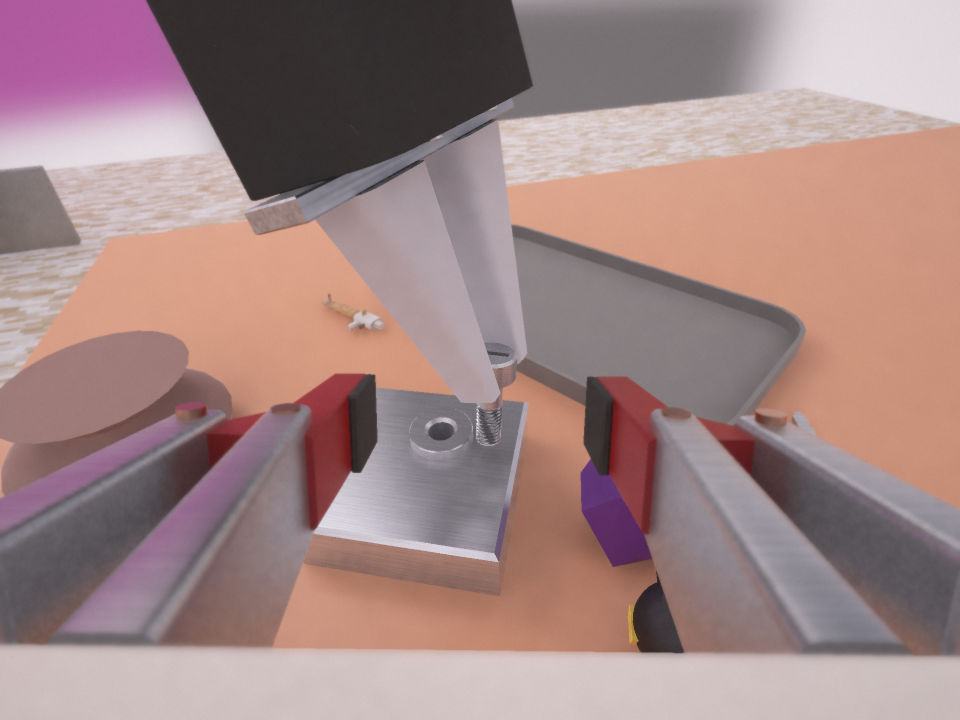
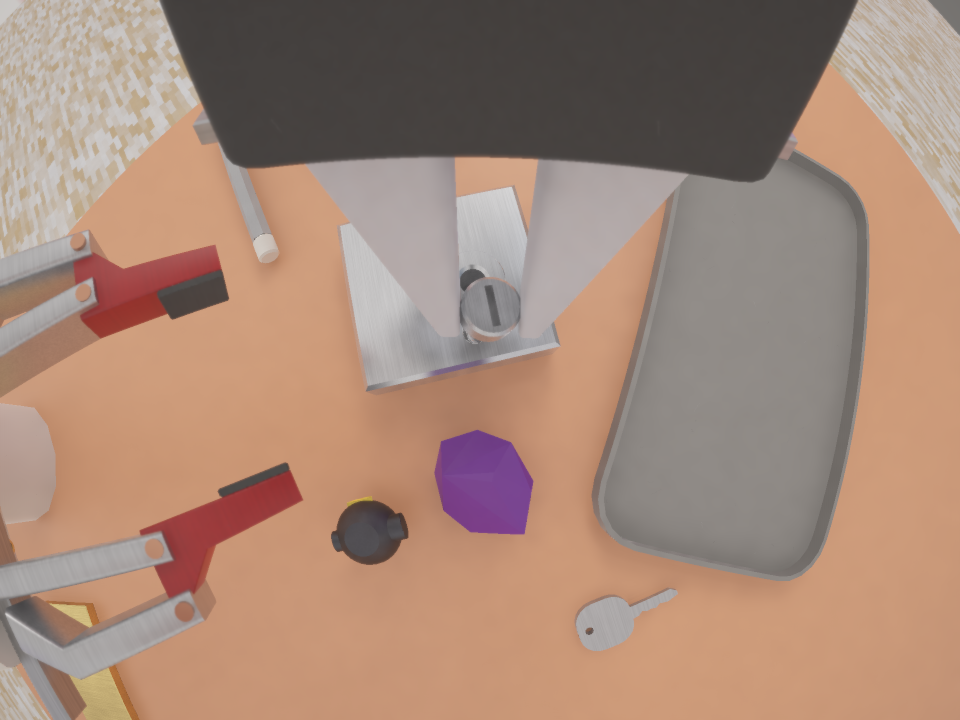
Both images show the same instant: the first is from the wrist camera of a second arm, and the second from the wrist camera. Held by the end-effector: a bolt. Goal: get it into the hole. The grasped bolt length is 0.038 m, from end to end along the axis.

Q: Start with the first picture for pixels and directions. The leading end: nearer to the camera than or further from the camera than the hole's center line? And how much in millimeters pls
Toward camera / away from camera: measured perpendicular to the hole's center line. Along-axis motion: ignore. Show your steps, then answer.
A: The first picture: leading end at (488, 439), hole at (440, 428)
The second picture: leading end at (474, 331), hole at (472, 280)
Let g be the gap along the axis, d the offset away from the first picture's camera, and s the offset to the right in the first picture
s ≈ 18.7 mm
In the first picture it looks -6.3 mm out along the axis: 0.73 g + 0.69 d - 0.04 s = -6.3
In the second picture it looks 0.1 mm across the axis (right is positive): 0.89 d + 0.45 s = 0.1
Solving: g = 1.2 mm, d = -9.3 mm
Answer: nearer, 9.3 mm
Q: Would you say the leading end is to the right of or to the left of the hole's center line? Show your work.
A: Leading end at (488, 439), hole at (440, 428)
Gap along the axis ≈ 1.3 mm
Pushed straight in, it lands at (488, 441)
Its miss has a component of 46.4 px to the right
Scale that way ≈ 2.48 px/mm
Offset = 46.4 / 2.48 = 18.7 mm
Answer: right
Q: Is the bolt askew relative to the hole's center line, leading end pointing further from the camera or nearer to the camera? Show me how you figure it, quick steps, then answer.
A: If it were straight, the bolt would be seen about 45° from end-on
It's seen about 53° from end-on
Its top leans 53 - 45 = 8° further from the camera, so its leading end points nearer to the camera
Answer: nearer
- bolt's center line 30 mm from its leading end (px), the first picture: (490, 373)
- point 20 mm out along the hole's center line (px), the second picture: (472, 263)
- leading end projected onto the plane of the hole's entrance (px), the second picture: (474, 332)
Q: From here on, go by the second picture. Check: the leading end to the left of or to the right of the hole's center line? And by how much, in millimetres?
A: right, 0.7 mm
